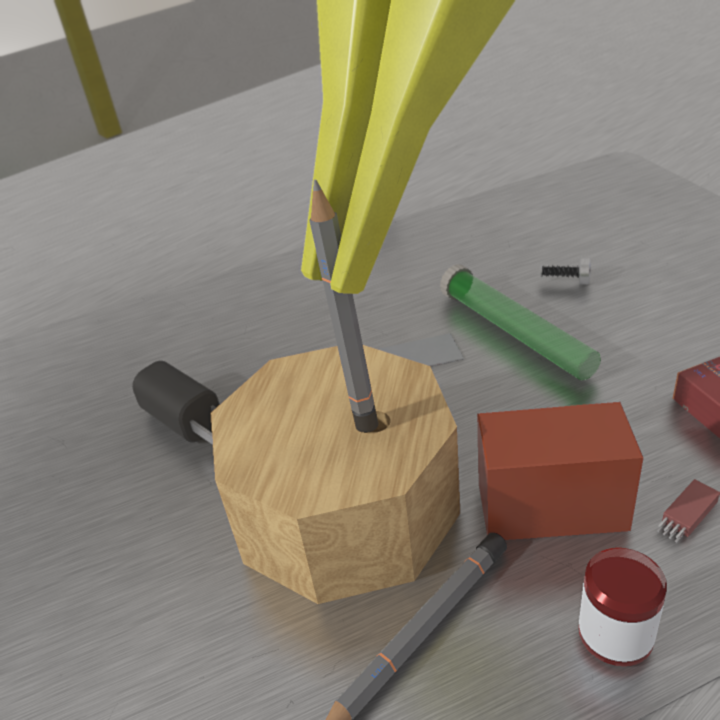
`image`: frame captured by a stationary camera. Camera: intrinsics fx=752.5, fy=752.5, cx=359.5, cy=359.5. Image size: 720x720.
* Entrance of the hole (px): (375, 421)
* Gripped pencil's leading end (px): (367, 426)
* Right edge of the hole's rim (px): (390, 419)
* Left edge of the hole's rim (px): (359, 423)
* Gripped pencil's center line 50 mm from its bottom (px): (344, 320)
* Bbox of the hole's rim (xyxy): [359, 411, 390, 432]
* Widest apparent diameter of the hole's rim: 31 px
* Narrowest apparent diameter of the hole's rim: 21 px
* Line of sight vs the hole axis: 47.2 deg
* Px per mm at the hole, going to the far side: 1.7
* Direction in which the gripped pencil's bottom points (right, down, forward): [0.16, 0.80, 0.58]

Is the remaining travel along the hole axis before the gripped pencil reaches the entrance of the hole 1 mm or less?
Yes
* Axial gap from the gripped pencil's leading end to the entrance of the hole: 0 mm
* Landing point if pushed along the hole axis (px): (367, 427)
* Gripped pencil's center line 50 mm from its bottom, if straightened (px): (352, 322)

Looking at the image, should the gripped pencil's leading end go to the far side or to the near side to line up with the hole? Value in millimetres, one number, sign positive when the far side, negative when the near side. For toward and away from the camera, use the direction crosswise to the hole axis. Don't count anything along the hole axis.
+3

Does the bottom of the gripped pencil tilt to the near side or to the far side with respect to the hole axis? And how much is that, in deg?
Near side, 2.5 deg

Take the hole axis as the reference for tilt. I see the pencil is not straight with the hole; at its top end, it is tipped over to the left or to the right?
It is tipped to the left.

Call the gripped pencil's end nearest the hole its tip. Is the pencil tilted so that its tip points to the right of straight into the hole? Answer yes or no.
yes
